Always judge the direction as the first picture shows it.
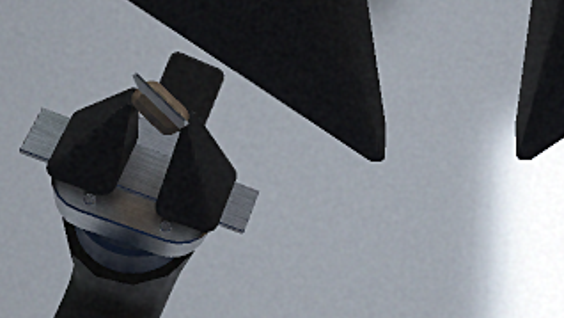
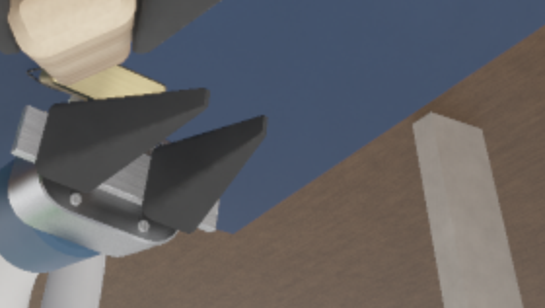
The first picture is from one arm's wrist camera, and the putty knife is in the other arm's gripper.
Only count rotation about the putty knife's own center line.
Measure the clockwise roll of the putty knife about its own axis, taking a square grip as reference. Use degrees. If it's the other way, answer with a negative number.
23
